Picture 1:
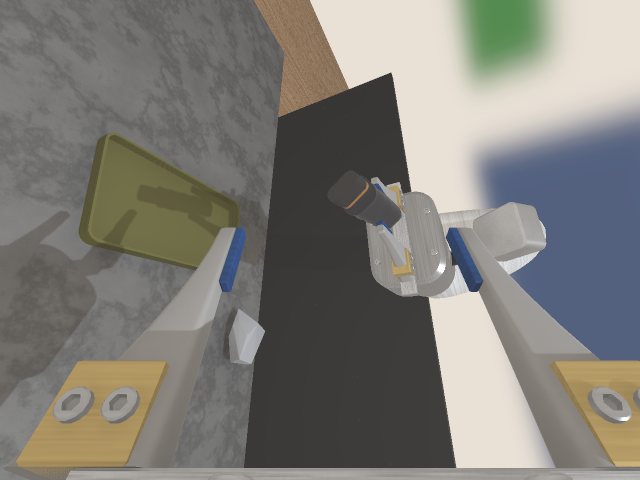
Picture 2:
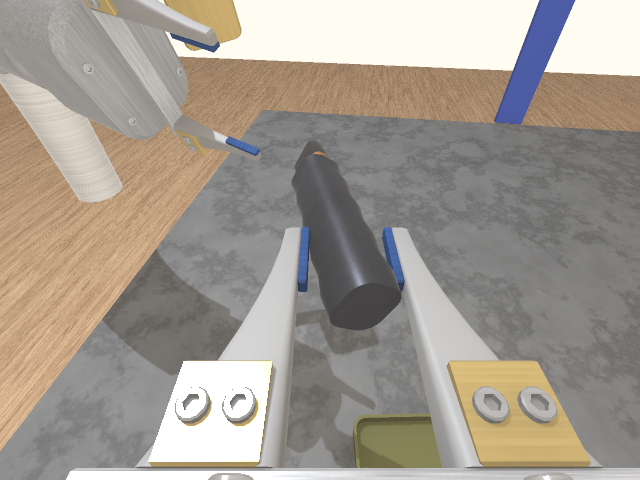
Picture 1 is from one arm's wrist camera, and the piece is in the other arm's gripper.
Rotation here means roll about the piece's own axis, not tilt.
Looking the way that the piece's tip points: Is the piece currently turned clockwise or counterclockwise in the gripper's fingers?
Clockwise
